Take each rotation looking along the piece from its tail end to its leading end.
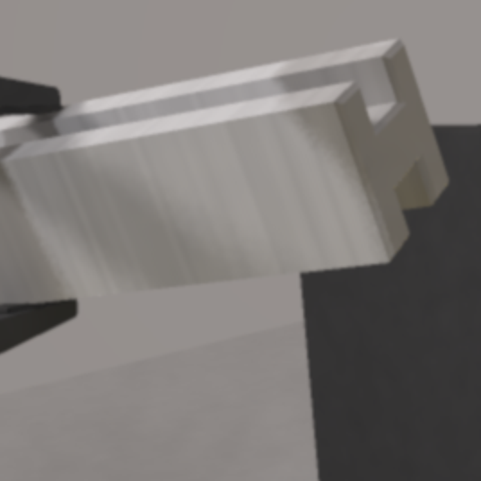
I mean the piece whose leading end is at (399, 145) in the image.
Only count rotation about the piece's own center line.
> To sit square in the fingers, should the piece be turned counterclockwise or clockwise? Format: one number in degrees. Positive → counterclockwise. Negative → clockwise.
22
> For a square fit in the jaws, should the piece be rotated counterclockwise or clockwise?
Counterclockwise
